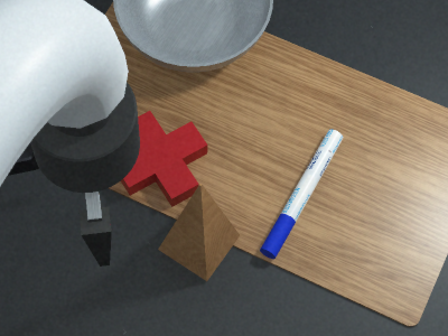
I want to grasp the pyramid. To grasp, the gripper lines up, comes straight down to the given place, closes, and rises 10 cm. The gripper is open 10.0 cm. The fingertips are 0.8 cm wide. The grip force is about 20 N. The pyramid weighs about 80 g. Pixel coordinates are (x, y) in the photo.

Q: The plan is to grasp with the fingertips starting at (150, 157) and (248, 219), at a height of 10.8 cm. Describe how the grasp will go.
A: It's held firmly, and lifts cleanly.
